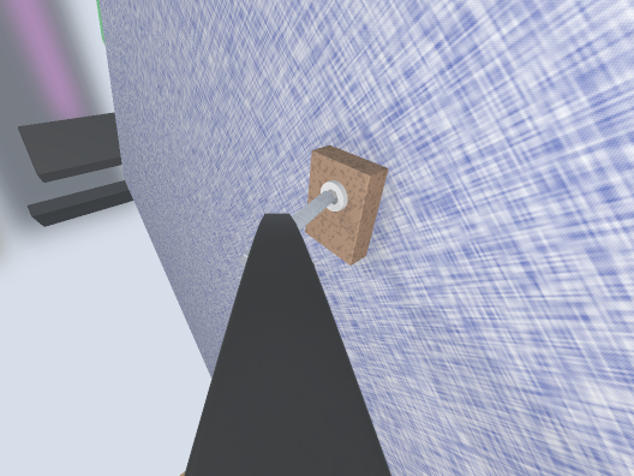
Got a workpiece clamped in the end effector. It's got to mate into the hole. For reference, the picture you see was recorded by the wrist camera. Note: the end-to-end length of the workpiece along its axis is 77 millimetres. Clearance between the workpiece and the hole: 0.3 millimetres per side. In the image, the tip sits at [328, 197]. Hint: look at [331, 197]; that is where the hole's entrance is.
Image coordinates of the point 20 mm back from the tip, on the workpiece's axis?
[312, 209]

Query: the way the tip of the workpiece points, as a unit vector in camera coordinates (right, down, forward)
[0.58, -0.42, 0.70]

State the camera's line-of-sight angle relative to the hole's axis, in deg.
48

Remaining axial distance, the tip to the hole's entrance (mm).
1.4 mm

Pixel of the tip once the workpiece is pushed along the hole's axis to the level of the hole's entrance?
[329, 196]

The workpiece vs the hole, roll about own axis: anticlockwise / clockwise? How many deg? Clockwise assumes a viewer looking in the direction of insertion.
Hard to tell from this view: probably between 4° clockwise and 24° anticlockwise. I'd look again from closer, or from another side.

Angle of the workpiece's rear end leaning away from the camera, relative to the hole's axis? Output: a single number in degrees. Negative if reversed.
-16

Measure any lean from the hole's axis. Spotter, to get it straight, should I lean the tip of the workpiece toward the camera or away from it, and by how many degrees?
Toward the camera, 16°

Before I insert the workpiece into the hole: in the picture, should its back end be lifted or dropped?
Lifted

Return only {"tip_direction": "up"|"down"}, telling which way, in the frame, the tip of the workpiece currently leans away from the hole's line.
{"tip_direction": "up"}
